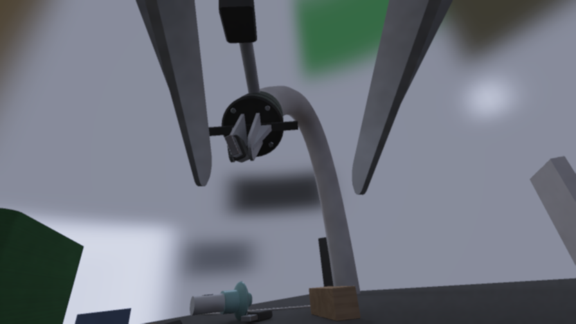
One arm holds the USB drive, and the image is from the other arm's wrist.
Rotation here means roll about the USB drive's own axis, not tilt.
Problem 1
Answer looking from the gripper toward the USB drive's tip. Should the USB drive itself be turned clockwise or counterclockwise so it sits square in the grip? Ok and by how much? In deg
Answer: counterclockwise, 19 degrees
